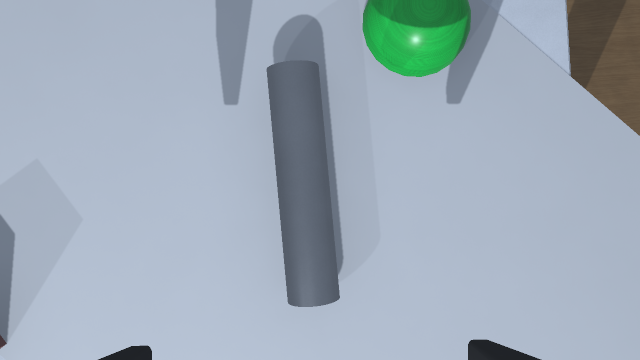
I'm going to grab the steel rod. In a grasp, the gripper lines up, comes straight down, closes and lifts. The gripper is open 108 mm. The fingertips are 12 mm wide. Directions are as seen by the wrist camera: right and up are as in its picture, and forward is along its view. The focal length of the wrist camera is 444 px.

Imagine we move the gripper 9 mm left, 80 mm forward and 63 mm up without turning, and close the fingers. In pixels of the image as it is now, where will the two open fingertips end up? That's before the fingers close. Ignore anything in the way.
(193, 177) and (400, 175)

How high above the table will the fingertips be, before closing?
11 mm

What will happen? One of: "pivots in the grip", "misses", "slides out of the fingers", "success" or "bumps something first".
success
